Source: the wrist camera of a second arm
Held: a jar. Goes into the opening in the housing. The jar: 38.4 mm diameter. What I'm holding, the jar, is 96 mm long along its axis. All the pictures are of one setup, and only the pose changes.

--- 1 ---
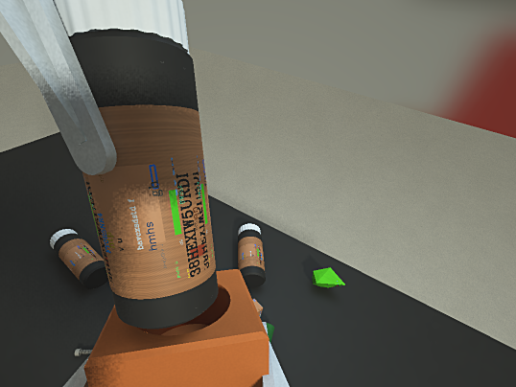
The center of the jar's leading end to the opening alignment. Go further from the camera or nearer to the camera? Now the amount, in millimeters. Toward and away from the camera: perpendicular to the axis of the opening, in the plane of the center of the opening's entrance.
further, 4.8 mm

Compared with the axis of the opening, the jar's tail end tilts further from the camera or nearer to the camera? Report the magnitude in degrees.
further, 1 degree

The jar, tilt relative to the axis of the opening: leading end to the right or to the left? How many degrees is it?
right, 2 degrees

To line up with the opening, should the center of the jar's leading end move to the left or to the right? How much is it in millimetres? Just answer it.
right, 4.6 mm
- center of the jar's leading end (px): (170, 300)
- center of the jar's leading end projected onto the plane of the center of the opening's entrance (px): (171, 310)
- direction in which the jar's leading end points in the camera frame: [0.08, 0.96, 0.29]

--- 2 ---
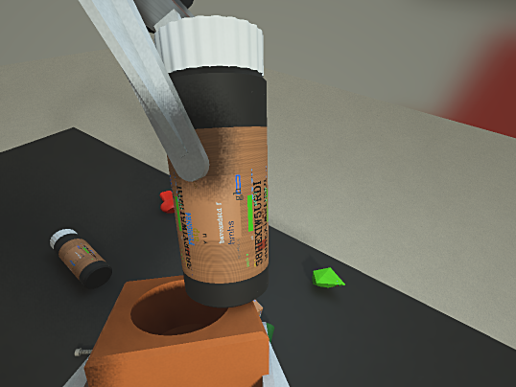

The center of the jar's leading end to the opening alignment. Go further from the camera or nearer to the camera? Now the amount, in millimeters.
nearer, 8.5 mm

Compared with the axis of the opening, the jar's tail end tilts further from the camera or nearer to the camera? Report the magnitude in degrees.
nearer, 2 degrees

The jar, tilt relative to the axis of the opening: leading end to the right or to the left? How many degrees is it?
right, 1 degree

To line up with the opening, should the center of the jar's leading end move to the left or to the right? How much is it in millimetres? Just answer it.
left, 20.4 mm
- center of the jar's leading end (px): (227, 285)
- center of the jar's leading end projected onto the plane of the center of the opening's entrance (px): (227, 286)
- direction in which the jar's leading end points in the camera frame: [0.05, 0.94, 0.33]

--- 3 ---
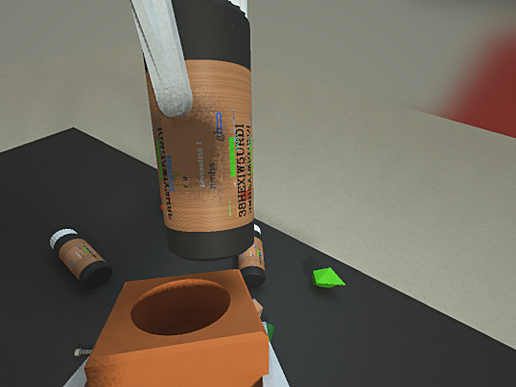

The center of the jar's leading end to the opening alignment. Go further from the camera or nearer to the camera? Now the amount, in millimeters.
nearer, 11.4 mm

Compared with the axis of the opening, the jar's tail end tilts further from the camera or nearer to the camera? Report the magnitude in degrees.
0 degrees

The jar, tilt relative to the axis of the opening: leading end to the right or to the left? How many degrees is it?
0 degrees

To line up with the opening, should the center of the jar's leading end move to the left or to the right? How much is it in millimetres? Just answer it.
left, 15.0 mm
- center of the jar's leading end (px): (211, 245)
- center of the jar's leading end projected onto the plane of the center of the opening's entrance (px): (214, 284)
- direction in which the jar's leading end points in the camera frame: [0.04, 0.95, 0.30]

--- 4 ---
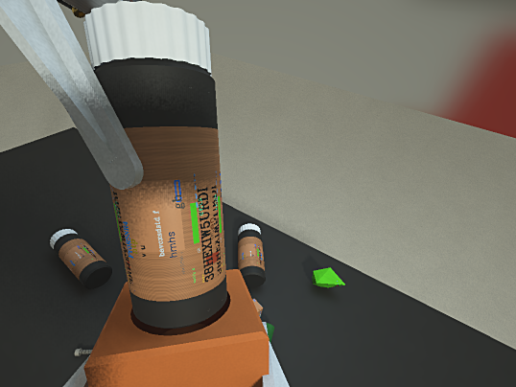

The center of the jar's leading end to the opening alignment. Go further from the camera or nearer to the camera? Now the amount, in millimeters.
0.0 mm

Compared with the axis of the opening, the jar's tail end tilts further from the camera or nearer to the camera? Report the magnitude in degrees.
0 degrees

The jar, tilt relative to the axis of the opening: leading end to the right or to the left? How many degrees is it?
0 degrees

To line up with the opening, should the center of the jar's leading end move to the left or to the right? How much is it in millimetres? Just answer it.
0.0 mm
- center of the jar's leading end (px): (182, 301)
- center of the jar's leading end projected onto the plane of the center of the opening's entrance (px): (182, 302)
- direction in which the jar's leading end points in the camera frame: [0.04, 0.95, 0.30]

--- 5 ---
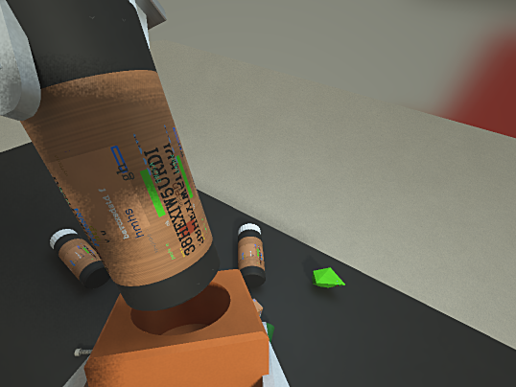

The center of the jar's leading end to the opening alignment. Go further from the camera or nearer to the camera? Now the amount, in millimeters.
further, 2.9 mm

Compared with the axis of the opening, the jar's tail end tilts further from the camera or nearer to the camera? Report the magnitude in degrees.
nearer, 6 degrees

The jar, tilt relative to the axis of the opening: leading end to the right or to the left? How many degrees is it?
right, 14 degrees

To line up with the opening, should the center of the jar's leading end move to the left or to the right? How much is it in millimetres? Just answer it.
right, 1.8 mm
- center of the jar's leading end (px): (174, 278)
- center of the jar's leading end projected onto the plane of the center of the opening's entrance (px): (178, 306)
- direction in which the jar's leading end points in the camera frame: [0.24, 0.87, 0.44]

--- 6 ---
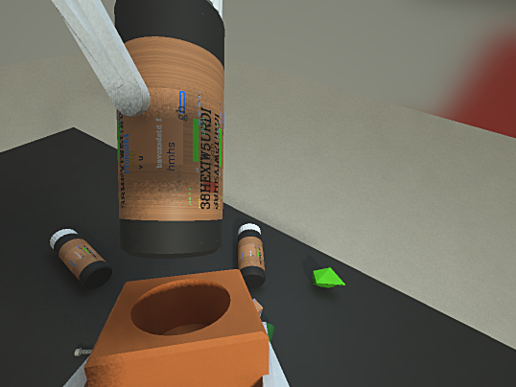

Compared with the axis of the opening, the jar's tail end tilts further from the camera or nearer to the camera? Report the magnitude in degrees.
further, 11 degrees

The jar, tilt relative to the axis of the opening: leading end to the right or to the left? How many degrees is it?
left, 6 degrees

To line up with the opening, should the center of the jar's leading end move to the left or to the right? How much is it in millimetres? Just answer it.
right, 1.0 mm
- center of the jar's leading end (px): (173, 249)
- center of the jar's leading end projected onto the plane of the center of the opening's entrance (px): (179, 302)
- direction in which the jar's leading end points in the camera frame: [-0.02, 1.00, 0.09]

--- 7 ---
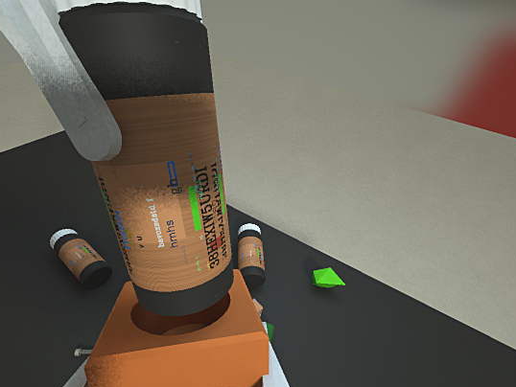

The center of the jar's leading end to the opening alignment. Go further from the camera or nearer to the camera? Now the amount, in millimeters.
further, 2.4 mm

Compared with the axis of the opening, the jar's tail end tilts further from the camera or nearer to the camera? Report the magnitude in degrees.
nearer, 9 degrees

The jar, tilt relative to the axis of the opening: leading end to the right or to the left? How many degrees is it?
right, 5 degrees

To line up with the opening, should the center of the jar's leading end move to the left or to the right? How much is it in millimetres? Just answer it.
left, 2.8 mm
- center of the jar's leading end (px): (187, 284)
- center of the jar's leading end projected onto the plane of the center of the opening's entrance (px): (189, 304)
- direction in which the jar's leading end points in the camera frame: [0.08, 0.89, 0.45]

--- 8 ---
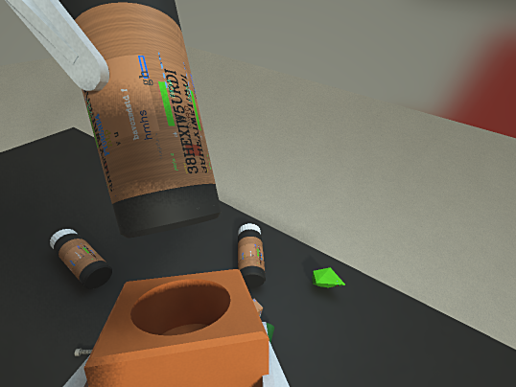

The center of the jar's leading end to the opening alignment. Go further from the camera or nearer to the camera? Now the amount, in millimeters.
nearer, 0.5 mm

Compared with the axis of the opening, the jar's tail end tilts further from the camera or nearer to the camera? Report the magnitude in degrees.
further, 14 degrees

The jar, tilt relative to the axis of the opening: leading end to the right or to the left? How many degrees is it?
right, 7 degrees

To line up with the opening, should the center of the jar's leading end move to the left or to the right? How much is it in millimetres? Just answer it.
left, 0.4 mm
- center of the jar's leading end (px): (174, 227)
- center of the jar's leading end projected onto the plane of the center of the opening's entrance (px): (183, 301)
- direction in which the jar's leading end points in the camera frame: [0.21, 0.97, 0.10]
